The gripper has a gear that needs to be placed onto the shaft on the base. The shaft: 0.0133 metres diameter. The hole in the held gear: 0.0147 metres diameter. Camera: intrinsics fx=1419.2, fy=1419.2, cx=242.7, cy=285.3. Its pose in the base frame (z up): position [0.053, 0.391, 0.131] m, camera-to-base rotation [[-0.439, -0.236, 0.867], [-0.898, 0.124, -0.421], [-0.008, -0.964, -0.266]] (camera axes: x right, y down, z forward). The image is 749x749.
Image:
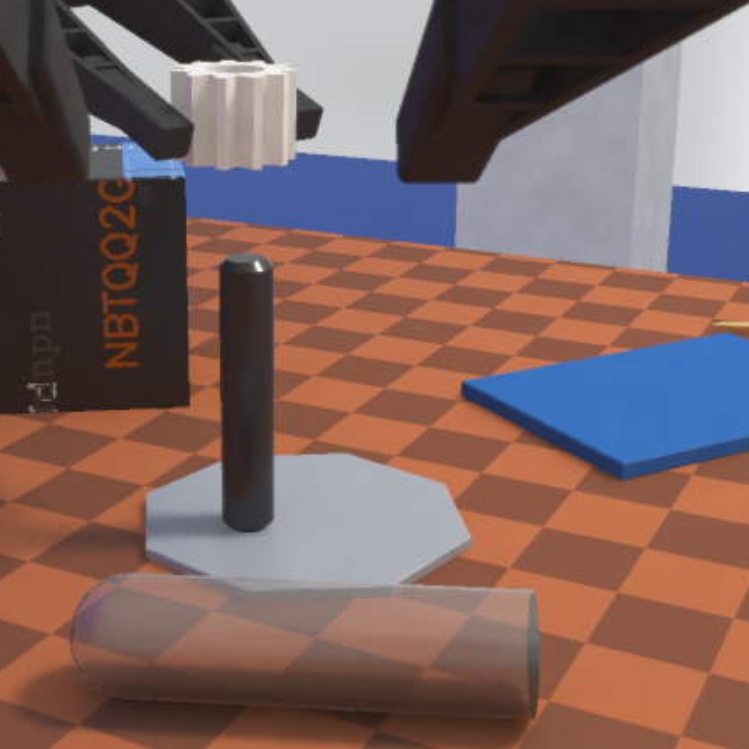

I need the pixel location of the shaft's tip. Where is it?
[246, 257]
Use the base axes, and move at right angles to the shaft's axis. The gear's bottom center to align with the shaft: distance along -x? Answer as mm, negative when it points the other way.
0
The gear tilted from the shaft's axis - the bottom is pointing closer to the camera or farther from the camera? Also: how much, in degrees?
Farther, 1°
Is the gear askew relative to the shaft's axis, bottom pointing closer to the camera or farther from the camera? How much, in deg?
Farther, 1°
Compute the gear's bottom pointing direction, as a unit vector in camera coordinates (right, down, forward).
[-0.01, 0.96, 0.29]
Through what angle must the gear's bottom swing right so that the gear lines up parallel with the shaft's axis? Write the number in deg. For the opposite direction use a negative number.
1
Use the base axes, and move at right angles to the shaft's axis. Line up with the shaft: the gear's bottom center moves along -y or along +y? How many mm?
-y, 3 mm
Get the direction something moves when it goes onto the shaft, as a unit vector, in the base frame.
[0.00, 0.00, -1.00]
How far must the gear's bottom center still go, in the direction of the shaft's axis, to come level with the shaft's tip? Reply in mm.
25 mm
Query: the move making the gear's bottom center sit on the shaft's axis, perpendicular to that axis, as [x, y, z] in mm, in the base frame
[-0.1, -3.2, 0.0]
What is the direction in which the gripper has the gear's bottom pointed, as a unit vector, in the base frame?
[0.02, 0.01, -1.00]
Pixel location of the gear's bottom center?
[232, 157]
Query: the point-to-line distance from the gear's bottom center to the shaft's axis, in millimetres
3 mm
